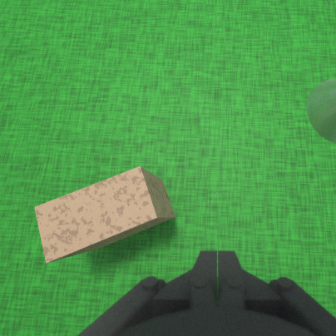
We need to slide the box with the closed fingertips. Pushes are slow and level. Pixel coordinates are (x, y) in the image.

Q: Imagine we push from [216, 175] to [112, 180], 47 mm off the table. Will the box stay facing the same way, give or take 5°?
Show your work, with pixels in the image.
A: In the image, it goes mostly left.
The center of mass is at [117, 212]. Projected to the push's height, it's at [111, 212].
The push's line passes above the center of mass.
Pushing left, above the center of mass, turns it counterclockwise.
Answer: No.
